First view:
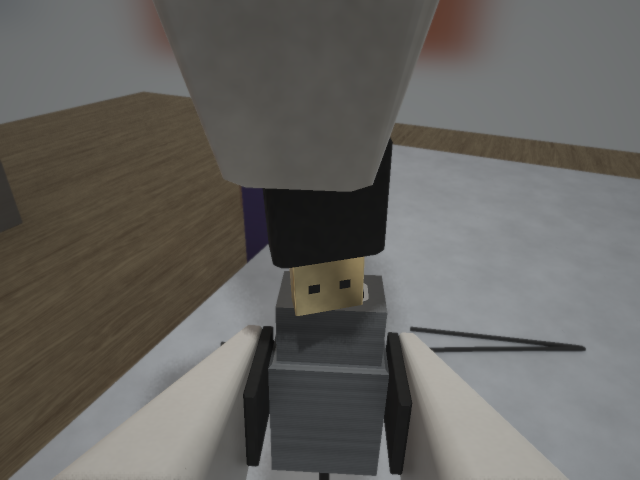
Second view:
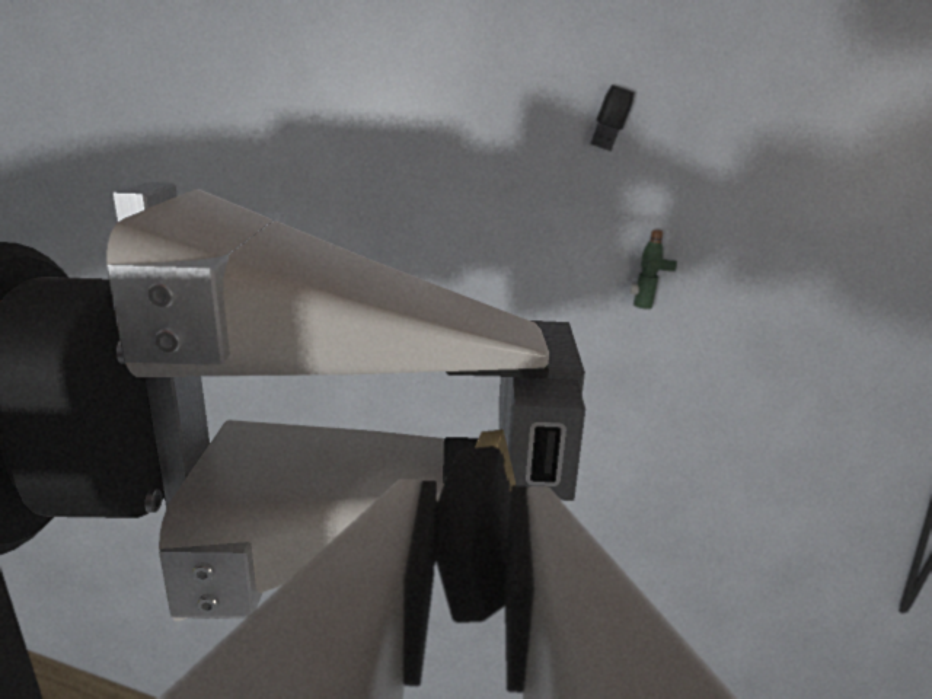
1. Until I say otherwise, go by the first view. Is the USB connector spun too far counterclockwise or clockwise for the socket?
Counterclockwise

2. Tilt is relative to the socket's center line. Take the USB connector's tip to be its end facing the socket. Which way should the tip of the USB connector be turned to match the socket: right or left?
Left

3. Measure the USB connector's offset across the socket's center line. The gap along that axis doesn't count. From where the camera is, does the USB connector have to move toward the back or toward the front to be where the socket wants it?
back

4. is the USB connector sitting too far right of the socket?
no

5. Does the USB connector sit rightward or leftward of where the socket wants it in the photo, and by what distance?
Leftward, 0.9 mm

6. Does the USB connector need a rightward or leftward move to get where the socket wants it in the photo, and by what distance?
Rightward, 0.9 mm

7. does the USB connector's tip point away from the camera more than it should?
yes

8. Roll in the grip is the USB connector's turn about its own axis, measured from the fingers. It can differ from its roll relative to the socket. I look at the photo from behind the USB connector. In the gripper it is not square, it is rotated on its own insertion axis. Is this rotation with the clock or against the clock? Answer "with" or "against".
against

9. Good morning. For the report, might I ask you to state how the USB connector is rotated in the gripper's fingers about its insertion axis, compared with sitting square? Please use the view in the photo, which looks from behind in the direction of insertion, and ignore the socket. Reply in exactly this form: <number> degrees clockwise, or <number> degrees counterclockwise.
15 degrees counterclockwise
